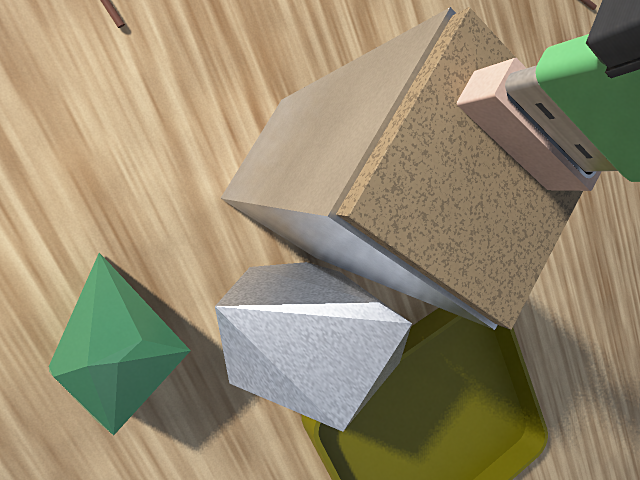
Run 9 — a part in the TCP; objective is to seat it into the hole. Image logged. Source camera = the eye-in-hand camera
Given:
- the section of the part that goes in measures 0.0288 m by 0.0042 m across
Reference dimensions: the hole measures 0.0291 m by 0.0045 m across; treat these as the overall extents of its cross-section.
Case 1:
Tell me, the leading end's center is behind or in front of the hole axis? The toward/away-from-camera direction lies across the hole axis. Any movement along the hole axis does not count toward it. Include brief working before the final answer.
Leading end at (551, 125), hole at (555, 128)
Gap along the axis ≈ 1.1 mm
Pushed straight in, it lands at (546, 125)
Its miss has a component of 9.1 px toward the viewer
Scale that way ≈ 3.67 px/mm
Offset = 9.1 / 3.67 = 2.5 mm
=> in front
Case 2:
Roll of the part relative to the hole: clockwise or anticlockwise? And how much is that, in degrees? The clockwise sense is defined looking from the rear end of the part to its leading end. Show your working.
Across its leading end, its midline runs from (546, 134) to (556, 116)
Matched to the hole, that would run from (546, 134) to (556, 116)
So it's rolled about 0°
=> 0 degrees
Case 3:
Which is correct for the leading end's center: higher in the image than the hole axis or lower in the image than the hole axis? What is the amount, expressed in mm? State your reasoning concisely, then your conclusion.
Leading end at (551, 125), hole at (555, 128)
Gap along the axis ≈ 1.1 mm
Pushed straight in, it lands at (546, 125)
Its miss has a component of 4.1 px toward the top of the picture
Scale that way ≈ 5.11 px/mm
Offset = 4.1 / 5.11 = 0.8 mm
=> higher, 0.8 mm
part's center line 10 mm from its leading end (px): (600, 118)
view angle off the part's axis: 50 degrees
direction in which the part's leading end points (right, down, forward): [-0.39, -0.11, 0.92]
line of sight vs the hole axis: 50 degrees
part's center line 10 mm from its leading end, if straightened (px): (600, 118)
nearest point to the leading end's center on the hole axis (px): (560, 127)
